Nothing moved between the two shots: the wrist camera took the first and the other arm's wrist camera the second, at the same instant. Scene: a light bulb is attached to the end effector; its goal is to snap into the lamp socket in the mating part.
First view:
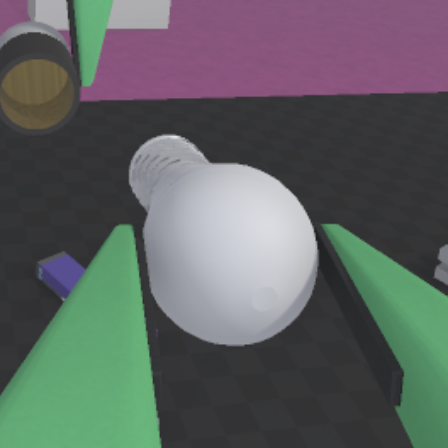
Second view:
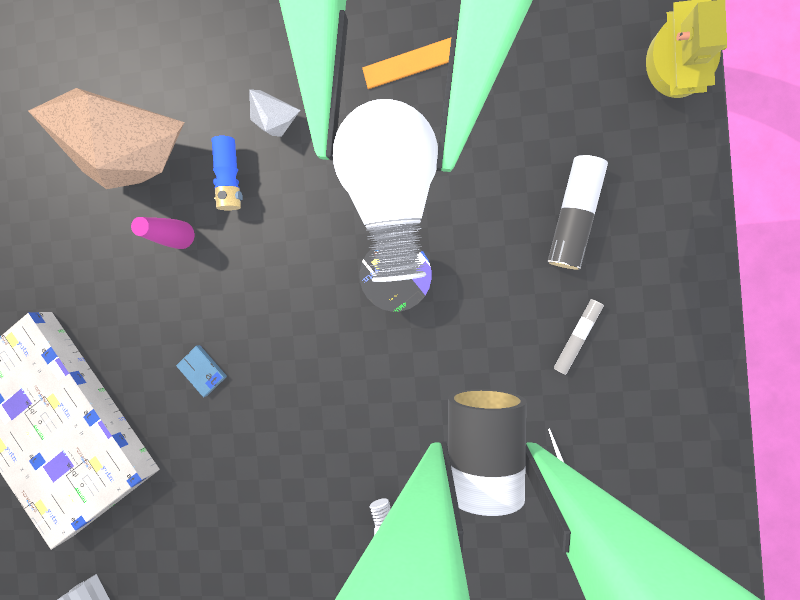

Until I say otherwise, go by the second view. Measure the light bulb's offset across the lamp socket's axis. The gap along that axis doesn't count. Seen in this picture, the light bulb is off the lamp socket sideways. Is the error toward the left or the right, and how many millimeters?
Toward the left, 21 mm
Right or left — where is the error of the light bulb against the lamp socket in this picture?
Left
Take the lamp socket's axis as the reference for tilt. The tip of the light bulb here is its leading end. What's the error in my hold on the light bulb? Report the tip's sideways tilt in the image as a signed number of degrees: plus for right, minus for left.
6.1°
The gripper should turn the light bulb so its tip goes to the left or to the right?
So the tip goes to the left.
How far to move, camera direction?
4 mm toward the camera.
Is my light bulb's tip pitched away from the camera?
Yes.
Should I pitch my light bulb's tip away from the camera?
No.
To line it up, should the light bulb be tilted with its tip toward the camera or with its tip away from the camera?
Tilt it 2.3° with its tip toward the camera.
